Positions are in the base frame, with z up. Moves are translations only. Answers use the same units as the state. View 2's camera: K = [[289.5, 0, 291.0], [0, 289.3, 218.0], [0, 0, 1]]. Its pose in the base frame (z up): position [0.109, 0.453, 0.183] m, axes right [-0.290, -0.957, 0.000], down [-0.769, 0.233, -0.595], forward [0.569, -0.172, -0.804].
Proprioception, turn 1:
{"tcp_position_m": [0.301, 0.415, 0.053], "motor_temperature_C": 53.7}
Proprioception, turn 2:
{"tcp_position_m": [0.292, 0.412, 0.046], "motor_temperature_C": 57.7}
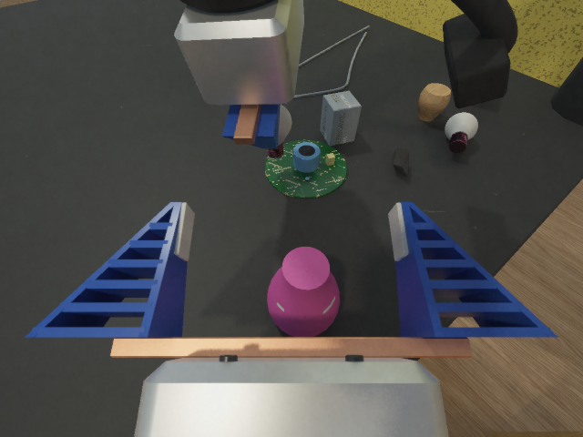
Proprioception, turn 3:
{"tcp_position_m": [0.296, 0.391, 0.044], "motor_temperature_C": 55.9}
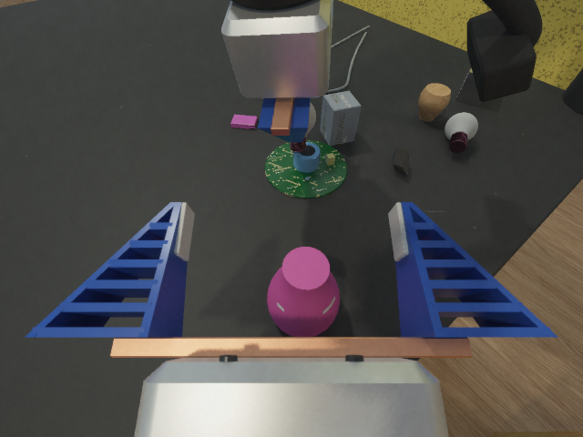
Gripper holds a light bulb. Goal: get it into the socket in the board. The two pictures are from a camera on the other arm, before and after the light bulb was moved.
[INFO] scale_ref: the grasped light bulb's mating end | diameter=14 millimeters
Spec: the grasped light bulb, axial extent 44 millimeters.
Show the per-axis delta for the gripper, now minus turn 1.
[-0.005, -0.024, -0.009]
